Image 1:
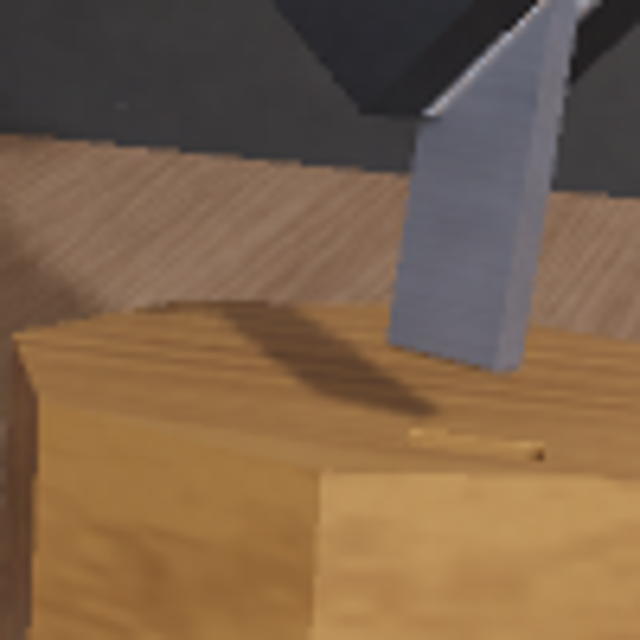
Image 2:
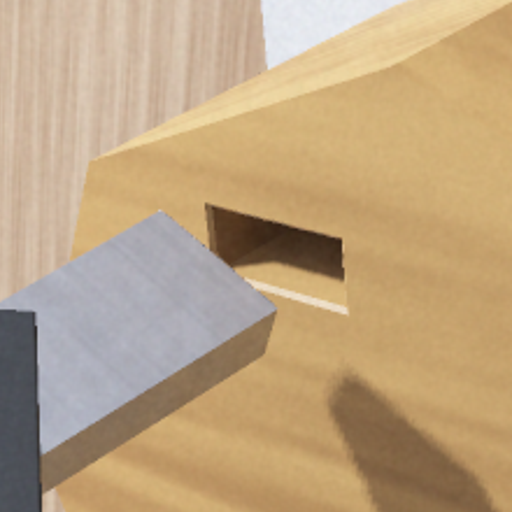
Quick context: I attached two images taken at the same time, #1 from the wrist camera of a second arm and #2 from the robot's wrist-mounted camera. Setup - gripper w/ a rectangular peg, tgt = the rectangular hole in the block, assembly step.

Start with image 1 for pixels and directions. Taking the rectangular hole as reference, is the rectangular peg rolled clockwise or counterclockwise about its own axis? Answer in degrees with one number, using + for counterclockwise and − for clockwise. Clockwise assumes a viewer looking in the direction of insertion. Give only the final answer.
-25.1

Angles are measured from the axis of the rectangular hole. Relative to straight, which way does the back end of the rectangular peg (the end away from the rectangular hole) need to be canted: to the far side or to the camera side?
Camera side

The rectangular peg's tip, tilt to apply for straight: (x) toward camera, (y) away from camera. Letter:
y

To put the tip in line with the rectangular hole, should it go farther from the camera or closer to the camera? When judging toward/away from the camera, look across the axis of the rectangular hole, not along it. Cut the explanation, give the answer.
farther

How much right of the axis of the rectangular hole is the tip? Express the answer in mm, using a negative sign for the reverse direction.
-2.3

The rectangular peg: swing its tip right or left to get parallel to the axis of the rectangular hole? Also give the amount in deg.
4.6° right

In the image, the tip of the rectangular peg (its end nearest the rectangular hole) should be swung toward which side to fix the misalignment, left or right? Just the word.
right
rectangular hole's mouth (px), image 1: (472, 444)
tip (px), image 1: (451, 361)
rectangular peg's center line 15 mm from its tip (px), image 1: (478, 192)
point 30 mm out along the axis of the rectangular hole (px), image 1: (497, 107)
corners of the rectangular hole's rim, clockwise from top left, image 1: (411, 430), (541, 445), (537, 459), (403, 443)
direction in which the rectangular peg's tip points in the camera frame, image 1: [-0.12, 0.99, 0.11]
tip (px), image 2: (218, 278)
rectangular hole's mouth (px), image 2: (274, 257)
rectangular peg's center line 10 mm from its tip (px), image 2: (104, 346)
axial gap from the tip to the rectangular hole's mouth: 7.7 mm
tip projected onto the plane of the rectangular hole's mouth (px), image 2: (295, 233)
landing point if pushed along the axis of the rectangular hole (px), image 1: (445, 447)

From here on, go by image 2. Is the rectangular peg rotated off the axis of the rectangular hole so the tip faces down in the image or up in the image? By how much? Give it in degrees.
0.6° up
